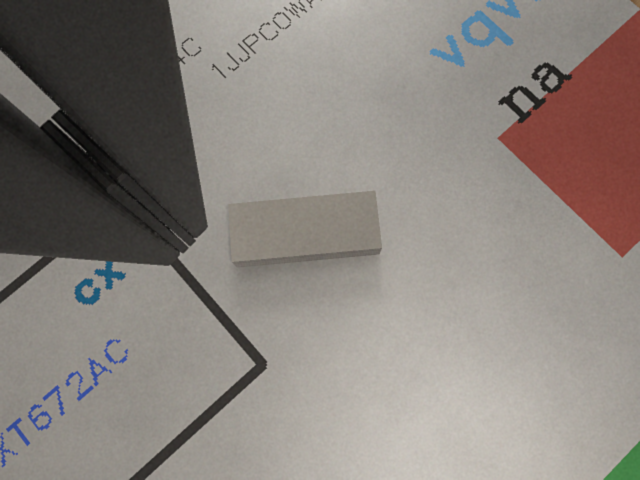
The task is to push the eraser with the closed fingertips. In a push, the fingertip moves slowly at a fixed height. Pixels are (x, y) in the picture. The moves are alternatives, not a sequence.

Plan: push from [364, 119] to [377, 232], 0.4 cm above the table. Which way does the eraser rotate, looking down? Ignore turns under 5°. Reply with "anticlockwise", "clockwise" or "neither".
clockwise

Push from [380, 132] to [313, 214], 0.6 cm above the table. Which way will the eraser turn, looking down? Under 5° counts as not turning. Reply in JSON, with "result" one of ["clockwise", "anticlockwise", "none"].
{"result": "clockwise"}

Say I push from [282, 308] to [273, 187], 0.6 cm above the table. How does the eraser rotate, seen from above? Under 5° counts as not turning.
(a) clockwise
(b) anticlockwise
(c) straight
a

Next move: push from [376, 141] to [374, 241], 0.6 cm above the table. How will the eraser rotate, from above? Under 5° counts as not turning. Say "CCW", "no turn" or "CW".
CW

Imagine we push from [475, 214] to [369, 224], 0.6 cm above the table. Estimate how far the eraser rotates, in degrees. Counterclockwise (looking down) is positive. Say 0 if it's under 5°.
0

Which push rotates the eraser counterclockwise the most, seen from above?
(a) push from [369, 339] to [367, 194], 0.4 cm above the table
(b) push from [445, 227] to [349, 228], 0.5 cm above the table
(a)

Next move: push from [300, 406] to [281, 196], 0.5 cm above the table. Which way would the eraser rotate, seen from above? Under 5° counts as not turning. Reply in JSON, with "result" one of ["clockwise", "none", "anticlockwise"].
{"result": "clockwise"}

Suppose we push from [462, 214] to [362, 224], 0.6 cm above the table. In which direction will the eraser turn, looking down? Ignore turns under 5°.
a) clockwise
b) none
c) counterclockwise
b

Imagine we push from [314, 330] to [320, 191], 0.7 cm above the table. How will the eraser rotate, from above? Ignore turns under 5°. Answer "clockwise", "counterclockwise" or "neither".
counterclockwise

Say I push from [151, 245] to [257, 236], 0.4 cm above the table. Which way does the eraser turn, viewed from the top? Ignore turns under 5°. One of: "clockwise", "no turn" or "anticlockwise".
no turn

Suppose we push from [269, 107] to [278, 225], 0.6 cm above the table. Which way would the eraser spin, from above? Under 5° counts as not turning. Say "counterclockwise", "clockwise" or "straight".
counterclockwise

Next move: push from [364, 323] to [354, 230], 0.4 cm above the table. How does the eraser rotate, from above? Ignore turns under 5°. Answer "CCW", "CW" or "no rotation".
CCW

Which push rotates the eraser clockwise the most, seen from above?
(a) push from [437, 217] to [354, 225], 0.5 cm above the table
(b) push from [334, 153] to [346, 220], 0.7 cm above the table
(b)
